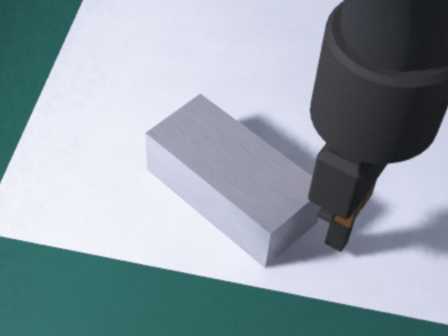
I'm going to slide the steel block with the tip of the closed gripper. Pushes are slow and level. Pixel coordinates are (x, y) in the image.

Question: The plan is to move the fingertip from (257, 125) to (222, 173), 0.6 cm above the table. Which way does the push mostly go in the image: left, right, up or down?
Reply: down

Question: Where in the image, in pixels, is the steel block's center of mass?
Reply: (231, 177)

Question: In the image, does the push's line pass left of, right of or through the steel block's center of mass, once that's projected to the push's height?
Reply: Left of it

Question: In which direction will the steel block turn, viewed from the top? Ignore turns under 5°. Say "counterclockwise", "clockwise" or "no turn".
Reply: counterclockwise
